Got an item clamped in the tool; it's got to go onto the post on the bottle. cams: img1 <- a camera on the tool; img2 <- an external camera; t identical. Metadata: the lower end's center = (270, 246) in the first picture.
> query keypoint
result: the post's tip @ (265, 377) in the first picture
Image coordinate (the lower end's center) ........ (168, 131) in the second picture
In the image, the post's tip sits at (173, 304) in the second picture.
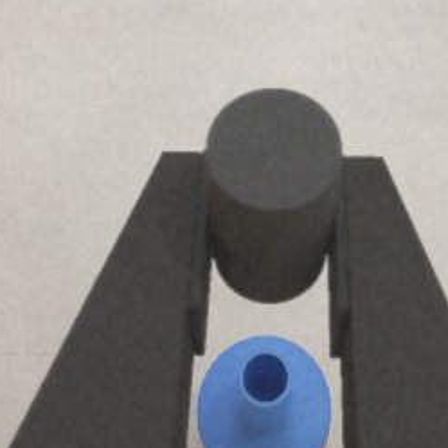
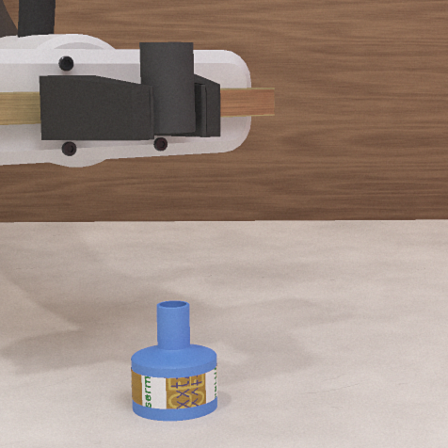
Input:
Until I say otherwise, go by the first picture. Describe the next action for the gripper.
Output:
It's lined up and straight, so push it straight on.
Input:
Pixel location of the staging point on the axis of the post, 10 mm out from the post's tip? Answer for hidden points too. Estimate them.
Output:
(265, 358)
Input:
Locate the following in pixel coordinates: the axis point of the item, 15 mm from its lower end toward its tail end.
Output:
(272, 195)
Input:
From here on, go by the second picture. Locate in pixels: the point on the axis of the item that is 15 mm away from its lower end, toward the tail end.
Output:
(167, 83)
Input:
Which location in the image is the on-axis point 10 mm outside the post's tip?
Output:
(172, 273)
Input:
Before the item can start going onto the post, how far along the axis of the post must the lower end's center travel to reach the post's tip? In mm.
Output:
55.6 mm
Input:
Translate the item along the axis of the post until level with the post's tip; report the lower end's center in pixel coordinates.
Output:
(172, 304)
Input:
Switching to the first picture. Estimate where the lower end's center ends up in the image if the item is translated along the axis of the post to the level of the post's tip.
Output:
(265, 377)
